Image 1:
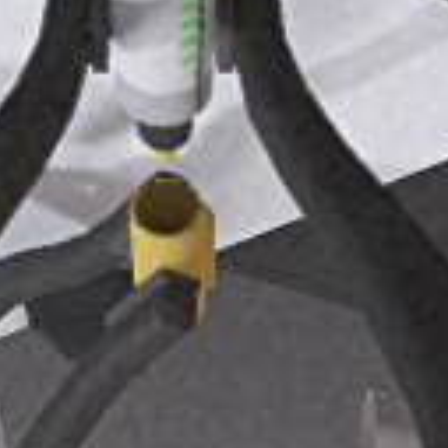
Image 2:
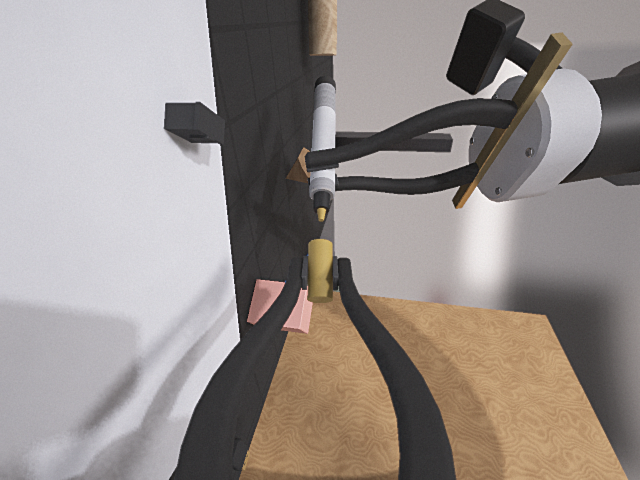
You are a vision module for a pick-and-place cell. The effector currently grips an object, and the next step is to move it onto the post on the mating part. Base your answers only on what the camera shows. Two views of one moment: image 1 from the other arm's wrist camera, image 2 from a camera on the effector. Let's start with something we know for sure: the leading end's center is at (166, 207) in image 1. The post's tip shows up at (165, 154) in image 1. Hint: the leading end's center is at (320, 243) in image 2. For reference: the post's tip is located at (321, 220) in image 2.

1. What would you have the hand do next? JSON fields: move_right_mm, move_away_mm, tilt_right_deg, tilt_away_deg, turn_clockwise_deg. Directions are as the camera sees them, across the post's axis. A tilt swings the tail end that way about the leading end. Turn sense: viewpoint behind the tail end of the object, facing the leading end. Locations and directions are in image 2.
{"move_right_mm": 0.0, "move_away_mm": 0.0, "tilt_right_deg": -1, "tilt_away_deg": -1, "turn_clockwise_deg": 0}
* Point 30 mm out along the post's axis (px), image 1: (167, 259)
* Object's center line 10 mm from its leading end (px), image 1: (168, 241)
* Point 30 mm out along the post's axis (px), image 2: (319, 272)
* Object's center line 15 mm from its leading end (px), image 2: (320, 271)
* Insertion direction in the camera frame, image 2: [0.03, -0.89, 0.45]
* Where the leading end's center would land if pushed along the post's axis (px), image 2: (321, 220)
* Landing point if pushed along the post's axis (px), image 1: (165, 154)
